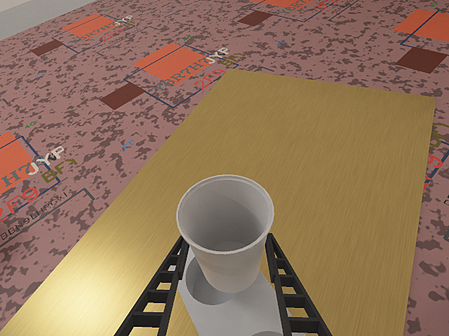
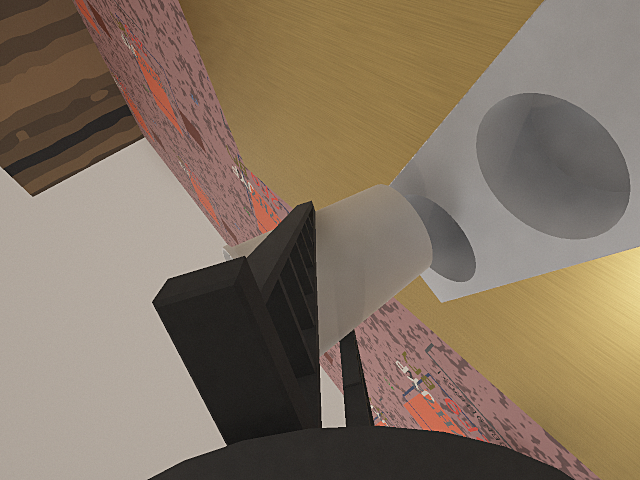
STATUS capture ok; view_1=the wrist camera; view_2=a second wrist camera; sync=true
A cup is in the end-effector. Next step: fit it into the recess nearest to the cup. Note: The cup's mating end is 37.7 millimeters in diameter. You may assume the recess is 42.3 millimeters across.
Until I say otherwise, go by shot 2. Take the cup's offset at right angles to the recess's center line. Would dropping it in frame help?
Yes

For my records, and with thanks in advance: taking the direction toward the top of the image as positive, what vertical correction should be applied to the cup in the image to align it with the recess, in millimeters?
-12 mm

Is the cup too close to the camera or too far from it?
Too close

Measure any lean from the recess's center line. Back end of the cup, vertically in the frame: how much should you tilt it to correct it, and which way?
4°, down

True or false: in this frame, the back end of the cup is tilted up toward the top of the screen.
True
